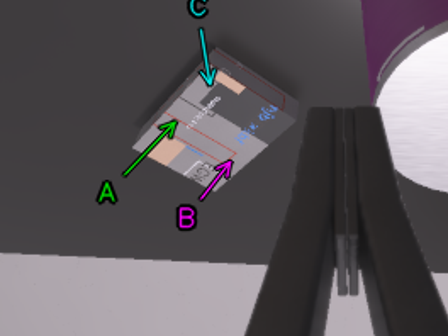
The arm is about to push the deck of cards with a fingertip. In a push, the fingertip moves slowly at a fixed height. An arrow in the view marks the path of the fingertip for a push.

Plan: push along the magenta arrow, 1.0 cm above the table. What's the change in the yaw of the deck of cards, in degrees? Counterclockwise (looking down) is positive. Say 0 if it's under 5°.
19
